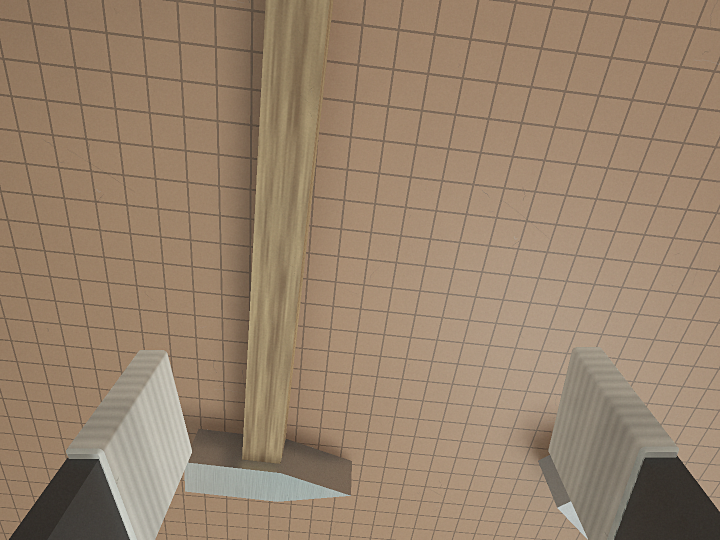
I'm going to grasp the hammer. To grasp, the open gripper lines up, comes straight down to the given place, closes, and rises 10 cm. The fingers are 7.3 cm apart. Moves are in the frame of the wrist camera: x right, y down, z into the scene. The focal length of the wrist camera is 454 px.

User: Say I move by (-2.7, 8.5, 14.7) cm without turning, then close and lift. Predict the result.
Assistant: A finger hits the hammer on the way in.

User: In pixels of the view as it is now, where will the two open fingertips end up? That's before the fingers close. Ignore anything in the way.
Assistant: (240, 484) and (381, 483)

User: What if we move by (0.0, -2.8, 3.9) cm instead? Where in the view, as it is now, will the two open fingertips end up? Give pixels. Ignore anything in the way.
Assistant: (235, 262) and (497, 259)

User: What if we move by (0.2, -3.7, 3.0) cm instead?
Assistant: (235, 226) and (516, 223)
